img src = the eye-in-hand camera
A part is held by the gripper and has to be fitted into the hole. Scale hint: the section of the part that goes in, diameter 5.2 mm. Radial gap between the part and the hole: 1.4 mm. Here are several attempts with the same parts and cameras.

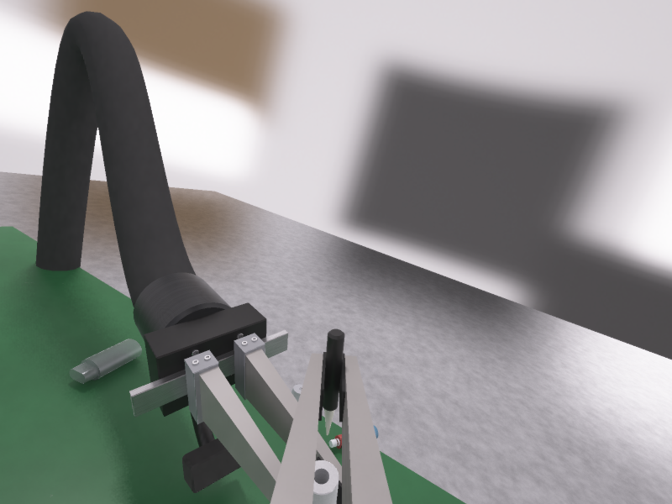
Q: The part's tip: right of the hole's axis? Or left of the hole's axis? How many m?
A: Right, 0.001 m
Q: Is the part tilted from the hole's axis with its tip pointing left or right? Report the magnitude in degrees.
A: 0.0°
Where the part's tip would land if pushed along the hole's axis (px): [323, 475]
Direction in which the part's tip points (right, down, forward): [-0.08, 0.94, 0.34]

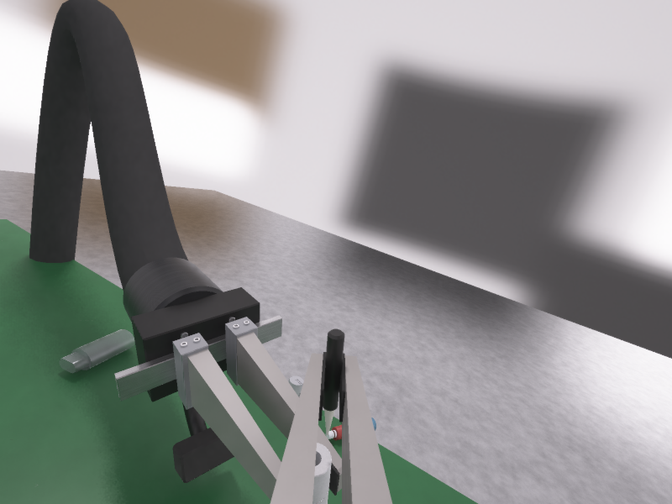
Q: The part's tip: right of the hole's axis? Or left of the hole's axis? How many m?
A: Right, 0.006 m
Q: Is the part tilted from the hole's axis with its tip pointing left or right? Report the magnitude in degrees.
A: 0.0°
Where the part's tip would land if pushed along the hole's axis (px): [325, 451]
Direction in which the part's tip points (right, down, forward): [-0.08, 0.94, 0.34]

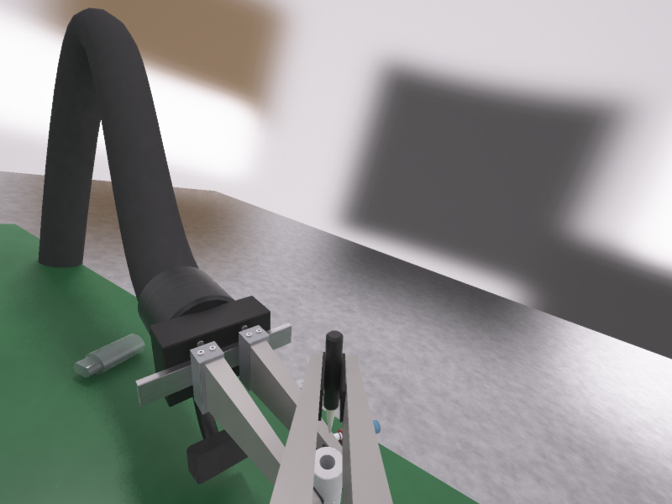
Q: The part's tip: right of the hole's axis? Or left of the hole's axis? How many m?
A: 0.000 m
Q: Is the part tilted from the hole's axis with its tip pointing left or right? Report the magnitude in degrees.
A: Right, 1.6°
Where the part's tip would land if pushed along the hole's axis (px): [326, 464]
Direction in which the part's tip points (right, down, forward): [-0.04, 0.92, 0.38]

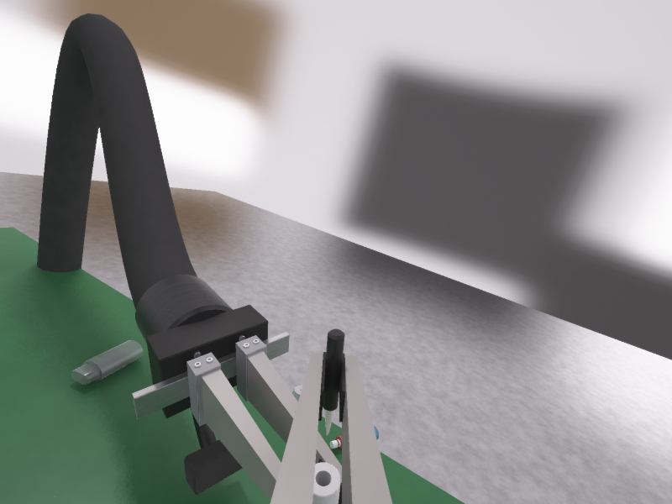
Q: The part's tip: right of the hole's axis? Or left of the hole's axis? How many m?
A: 0.000 m
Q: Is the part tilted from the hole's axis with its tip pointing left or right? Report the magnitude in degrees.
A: 0.0°
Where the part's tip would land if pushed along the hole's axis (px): [323, 478]
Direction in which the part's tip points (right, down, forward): [-0.08, 0.94, 0.34]
